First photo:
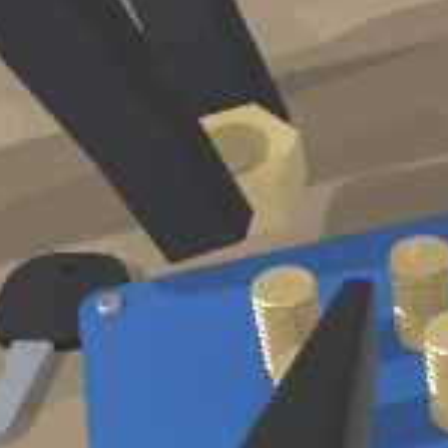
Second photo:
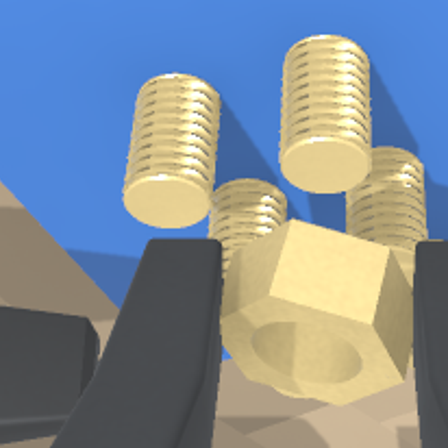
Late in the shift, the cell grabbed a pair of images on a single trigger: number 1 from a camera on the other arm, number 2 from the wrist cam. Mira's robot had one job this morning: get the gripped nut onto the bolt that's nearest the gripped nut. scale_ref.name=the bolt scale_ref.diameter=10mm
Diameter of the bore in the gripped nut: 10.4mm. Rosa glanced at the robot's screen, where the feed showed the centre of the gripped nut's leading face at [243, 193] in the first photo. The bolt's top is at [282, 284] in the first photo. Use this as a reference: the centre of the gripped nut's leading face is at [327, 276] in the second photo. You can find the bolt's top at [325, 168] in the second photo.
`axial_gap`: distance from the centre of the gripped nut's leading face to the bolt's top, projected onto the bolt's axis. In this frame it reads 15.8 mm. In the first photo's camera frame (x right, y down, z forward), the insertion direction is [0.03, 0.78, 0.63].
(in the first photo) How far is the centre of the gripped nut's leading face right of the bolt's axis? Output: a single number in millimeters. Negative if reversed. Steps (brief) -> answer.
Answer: Leading end at [243, 193], bolt at [282, 284]
Gap along the axis ≈ 15.8 mm
Pushed straight on, it lands at [260, 283]
Its miss has a component of 21.8 px left
Scale that way ≈ 6.83 px/mm
Offset = 21.8 / 6.83 = 3.2 mm
Answer: -3.2
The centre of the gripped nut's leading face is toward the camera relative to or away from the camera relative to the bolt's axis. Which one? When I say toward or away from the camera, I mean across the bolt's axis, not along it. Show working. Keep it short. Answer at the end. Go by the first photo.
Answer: The first photo: leading end at [243, 193], bolt at [282, 284]
The second photo: leading end at [327, 276], bolt at [325, 168]
Let g be the gap along the axis, d the offset away from the first photo's camera, and s the offset to the right in the first photo
s ≈ -3.2 mm
In the first photo it looks 13.3 mm out along the axis: 0.79 g + 0.61 d + 0.01 s = 13.3
In the second photo it looks 0.3 mm across the axis (right is positive): 0.95 d + 0.3 s = 0.3
Solving: g = 15.9 mm, d = 1.3 mm
Answer: away
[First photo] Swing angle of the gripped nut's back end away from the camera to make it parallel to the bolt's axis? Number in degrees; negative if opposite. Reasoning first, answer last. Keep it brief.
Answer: If it were straight, the gripped nut would be seen about 57° from end-on
It's seen about 45° from end-on
Its back end leans 57 - 45 = 12° toward the camera, so its leading end points away from the camera
Answer: 12
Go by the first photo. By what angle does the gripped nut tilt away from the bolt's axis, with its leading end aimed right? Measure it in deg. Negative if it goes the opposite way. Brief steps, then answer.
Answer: Leading end at [243, 193]
10 mm back along its center line: [229, 141]
If it were straight, that would be at [232, 131]
The difference has a component of 4.5 px left
At about 7.53 px/mm, that's 4.5 / 7.53 = 0.6 mm
Its back end leans asin(0.6 / 10) = 3° that way, so its leading end points right
Answer: 3
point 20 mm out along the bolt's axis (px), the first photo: [262, 169]
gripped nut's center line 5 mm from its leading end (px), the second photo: [315, 320]
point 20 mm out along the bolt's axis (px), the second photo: [323, 333]
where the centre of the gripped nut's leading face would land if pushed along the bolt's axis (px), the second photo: [328, 147]
